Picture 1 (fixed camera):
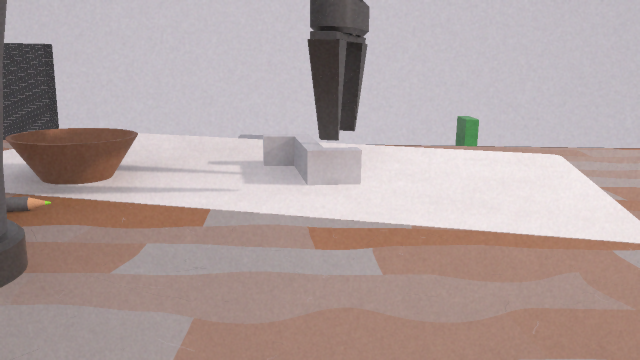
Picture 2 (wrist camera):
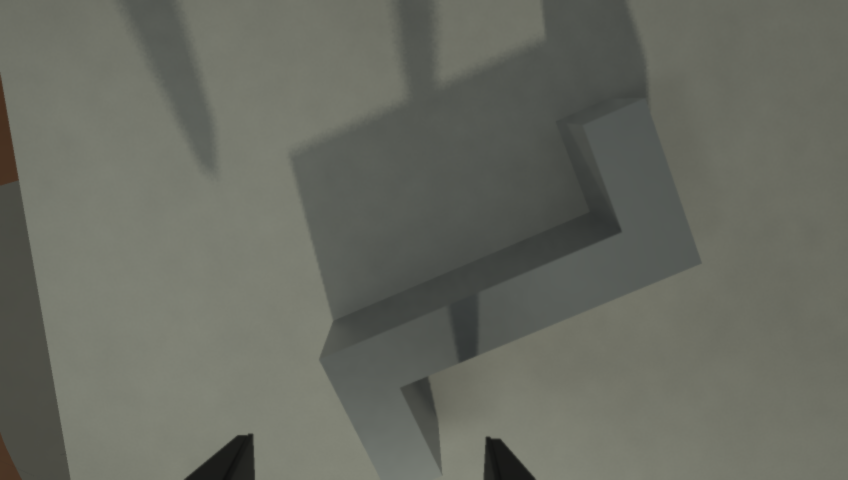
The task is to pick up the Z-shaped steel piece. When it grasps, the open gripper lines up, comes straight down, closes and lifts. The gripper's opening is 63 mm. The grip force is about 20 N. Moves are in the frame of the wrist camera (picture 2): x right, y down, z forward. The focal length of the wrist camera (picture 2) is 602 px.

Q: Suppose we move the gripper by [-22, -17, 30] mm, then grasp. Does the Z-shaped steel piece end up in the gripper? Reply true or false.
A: false

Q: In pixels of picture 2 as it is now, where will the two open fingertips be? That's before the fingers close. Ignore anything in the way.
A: [212, 374] and [407, 377]

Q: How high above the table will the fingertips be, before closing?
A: 11 mm

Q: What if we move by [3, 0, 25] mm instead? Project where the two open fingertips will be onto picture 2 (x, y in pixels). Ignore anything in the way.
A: [286, 430] and [486, 433]

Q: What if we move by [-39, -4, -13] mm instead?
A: [87, 462] and [337, 466]
